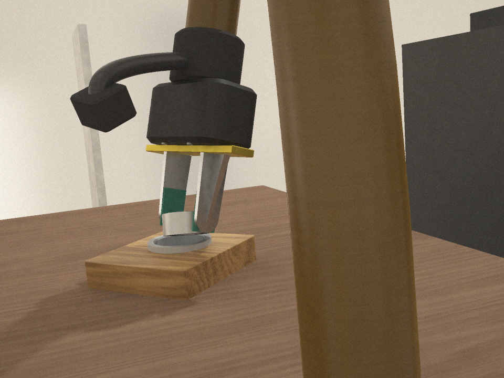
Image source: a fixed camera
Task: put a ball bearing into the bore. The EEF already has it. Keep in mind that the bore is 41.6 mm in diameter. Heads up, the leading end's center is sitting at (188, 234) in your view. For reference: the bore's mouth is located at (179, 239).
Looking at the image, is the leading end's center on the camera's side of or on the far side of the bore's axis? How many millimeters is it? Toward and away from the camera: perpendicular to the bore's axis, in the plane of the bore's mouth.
Can't tell exactly from this view: probably between 16.0 mm to the camera's side and 0.0 mm. A closer look or another angle would help.

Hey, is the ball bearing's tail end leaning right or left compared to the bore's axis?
right

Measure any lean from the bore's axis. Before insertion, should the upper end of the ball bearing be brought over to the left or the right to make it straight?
left

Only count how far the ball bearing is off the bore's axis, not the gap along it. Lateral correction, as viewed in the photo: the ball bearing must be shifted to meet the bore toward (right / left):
Left

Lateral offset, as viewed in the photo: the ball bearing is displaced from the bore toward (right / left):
Right

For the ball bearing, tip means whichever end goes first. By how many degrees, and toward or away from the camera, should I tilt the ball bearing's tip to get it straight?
15 degrees, away from the camera.
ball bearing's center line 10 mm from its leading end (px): (187, 222)
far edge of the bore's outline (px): (179, 233)
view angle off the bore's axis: 77°
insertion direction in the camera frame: [0.08, 0.99, 0.15]
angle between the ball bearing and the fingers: 12°
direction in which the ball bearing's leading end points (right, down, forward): [0.07, 0.99, -0.11]
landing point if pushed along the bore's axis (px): (188, 240)
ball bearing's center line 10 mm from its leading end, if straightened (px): (187, 222)
